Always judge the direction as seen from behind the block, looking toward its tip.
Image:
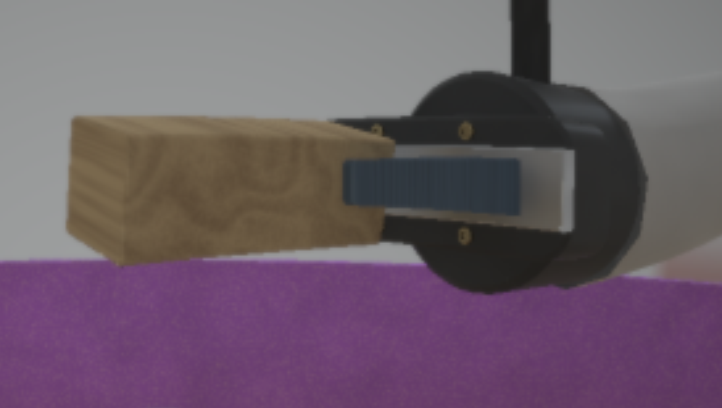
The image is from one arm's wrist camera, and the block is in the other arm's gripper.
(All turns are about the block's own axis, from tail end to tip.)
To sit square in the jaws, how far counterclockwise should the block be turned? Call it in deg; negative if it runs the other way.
-13
